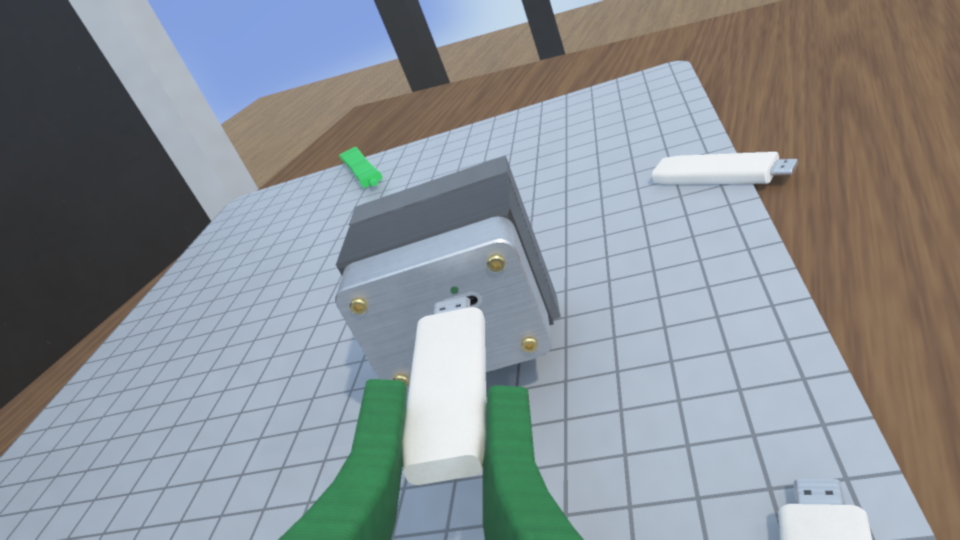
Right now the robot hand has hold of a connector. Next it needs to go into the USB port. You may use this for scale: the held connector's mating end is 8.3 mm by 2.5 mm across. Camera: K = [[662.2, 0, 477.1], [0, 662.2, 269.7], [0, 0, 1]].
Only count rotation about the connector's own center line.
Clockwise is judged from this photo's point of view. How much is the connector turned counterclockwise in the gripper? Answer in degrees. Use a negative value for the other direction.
+17.9
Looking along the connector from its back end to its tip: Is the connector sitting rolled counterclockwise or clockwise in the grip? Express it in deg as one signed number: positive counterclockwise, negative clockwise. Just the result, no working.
+17.9
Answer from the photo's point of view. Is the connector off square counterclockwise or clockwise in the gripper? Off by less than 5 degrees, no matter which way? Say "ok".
Counterclockwise
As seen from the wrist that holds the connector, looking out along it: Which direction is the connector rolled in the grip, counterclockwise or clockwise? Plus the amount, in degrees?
Counterclockwise, 17.9 degrees
